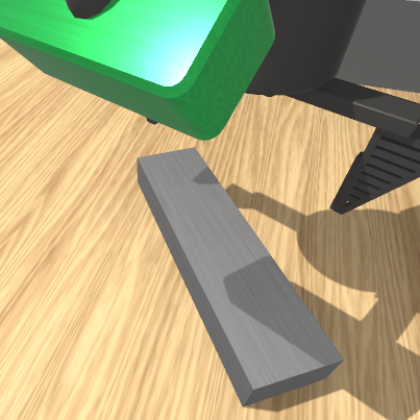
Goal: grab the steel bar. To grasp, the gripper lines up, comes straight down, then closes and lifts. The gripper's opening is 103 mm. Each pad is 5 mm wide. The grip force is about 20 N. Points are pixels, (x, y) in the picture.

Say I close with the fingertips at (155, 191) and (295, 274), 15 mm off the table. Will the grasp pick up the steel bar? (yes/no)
no
